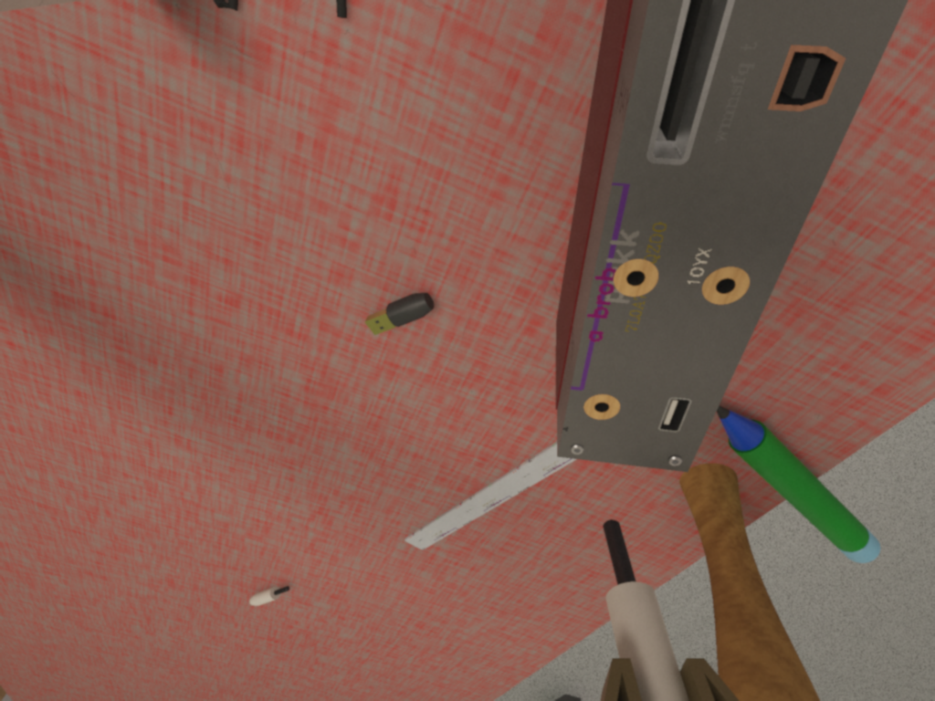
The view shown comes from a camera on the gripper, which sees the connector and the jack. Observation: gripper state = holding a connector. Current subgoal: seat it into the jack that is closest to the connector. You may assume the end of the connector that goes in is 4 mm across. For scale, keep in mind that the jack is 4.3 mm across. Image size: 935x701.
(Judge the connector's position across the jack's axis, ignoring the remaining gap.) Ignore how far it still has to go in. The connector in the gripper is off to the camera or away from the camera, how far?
Away from the camera, 2.3 mm.

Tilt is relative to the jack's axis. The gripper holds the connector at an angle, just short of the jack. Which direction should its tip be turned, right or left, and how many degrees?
Right, 8.4 degrees

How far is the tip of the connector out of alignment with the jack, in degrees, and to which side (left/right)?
8.4 degrees, left

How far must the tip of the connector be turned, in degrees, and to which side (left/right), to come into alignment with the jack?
8.4 degrees, right

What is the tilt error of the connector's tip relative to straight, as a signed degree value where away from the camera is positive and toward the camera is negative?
+3.3°

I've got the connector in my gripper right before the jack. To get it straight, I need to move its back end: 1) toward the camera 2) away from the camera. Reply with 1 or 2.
2

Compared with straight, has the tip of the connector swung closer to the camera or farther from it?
farther
